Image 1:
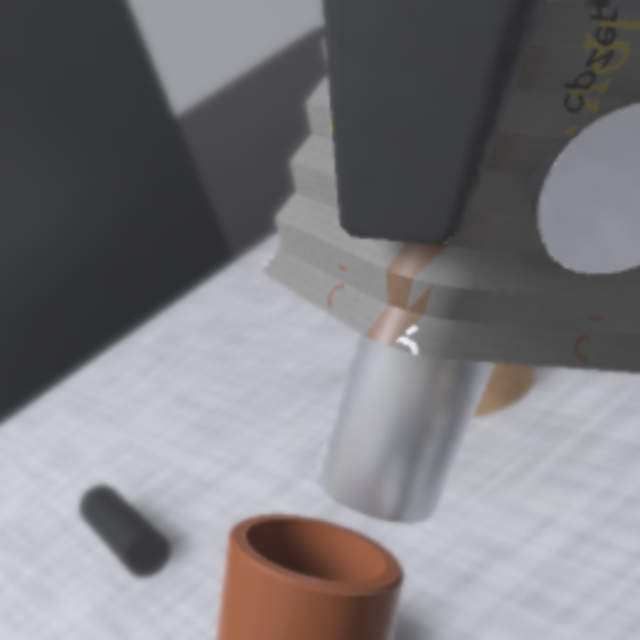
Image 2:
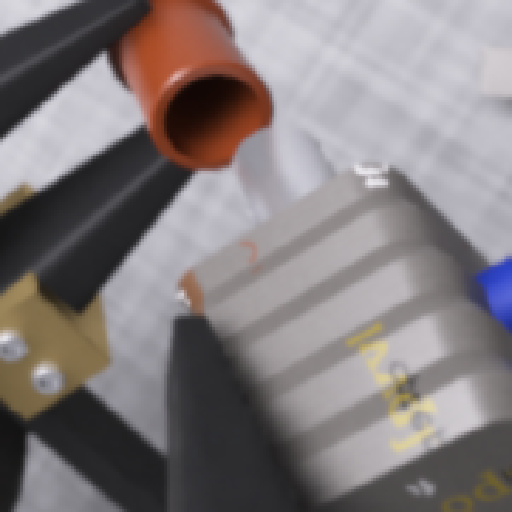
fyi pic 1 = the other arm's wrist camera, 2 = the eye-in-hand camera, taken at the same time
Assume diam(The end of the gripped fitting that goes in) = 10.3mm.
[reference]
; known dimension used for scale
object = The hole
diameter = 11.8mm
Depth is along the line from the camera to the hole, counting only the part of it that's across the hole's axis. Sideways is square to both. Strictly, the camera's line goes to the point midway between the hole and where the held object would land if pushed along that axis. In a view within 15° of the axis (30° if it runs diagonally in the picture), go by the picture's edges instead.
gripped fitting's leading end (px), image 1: (372, 494)
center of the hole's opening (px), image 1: (313, 547)
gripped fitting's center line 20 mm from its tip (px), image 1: (442, 297)
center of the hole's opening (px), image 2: (212, 118)
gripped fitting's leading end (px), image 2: (276, 159)
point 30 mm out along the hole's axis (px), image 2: (313, 294)
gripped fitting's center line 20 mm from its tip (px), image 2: (341, 299)
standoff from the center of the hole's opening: 4.3 mm
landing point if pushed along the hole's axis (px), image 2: (263, 139)
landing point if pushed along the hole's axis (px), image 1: (365, 534)
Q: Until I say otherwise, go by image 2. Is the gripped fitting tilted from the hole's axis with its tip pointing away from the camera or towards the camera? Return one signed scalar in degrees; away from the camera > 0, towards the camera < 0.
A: -6
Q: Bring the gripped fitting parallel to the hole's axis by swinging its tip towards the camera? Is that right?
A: no
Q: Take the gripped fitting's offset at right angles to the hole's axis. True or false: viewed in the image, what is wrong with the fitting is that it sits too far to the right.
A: True
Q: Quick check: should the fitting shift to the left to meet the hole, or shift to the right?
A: It should shift to the left.
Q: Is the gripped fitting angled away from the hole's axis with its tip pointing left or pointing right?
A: right
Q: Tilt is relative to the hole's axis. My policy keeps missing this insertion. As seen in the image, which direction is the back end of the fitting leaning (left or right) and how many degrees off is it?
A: Left, 6 degrees
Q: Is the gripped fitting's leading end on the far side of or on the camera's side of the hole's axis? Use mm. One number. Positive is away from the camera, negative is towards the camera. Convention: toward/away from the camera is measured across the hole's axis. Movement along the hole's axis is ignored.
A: 5.9
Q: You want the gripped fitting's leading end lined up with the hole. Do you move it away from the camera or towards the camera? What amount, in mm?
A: 5.9 mm towards
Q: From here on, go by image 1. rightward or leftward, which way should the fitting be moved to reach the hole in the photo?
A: leftward
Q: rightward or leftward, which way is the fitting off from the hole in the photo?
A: rightward
